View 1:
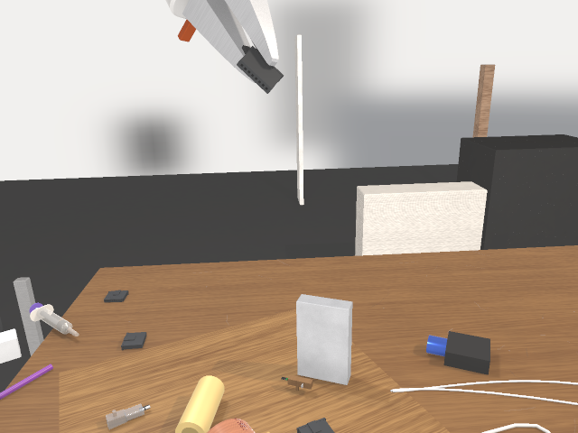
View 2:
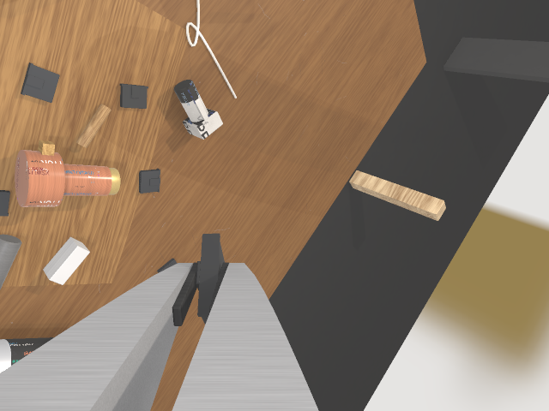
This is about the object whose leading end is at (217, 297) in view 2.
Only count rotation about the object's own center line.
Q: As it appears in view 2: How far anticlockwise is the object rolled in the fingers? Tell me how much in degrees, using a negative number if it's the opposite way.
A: 3
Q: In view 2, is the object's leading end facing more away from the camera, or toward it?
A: Away
